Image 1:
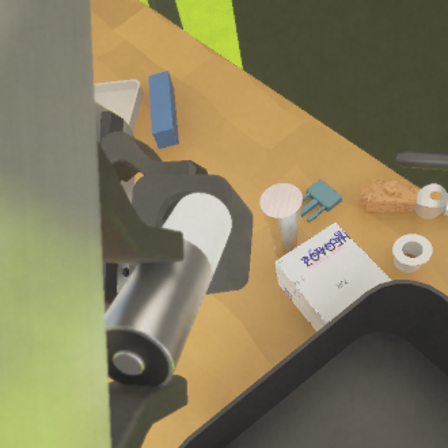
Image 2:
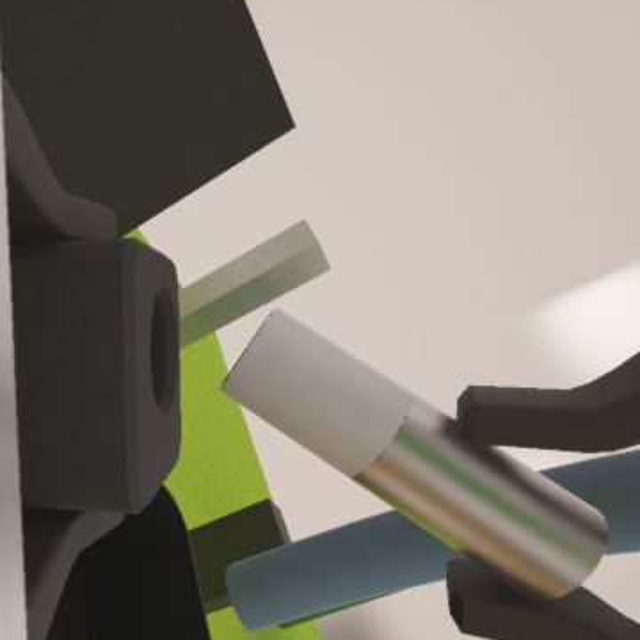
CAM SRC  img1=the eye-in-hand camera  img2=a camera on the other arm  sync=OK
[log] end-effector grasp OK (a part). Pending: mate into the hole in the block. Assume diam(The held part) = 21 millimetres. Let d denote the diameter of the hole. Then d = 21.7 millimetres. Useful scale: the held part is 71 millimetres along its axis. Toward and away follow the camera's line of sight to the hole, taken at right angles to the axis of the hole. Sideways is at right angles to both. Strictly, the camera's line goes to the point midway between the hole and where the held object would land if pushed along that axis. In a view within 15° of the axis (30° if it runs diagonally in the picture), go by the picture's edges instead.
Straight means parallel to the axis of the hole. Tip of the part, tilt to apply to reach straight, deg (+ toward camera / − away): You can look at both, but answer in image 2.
-2°

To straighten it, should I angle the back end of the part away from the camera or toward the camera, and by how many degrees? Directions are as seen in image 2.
Toward the camera, 2 degrees

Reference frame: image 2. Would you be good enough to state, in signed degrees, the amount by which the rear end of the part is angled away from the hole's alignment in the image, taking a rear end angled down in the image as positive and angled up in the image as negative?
+34°

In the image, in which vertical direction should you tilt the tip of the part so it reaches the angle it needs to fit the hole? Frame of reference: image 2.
Down

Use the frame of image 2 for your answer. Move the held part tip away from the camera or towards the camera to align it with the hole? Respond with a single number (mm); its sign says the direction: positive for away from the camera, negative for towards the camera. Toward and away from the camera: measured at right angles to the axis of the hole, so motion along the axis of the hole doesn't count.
-10.6

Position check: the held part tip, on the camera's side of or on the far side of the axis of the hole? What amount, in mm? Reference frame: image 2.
Far side, 10.6 mm
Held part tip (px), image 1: [202, 221]
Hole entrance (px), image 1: [185, 225]
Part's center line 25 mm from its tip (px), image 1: [183, 258]
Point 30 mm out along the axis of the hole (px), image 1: [159, 213]
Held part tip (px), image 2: [246, 348]
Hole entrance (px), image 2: [165, 350]
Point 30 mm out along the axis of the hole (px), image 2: [326, 349]
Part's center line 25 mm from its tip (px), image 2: [351, 416]
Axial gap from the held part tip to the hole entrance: 15.1 mm
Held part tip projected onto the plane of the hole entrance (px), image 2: [175, 348]
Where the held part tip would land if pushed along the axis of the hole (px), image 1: [212, 226]

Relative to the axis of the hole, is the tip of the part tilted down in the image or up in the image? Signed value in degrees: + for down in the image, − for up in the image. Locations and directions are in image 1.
-31
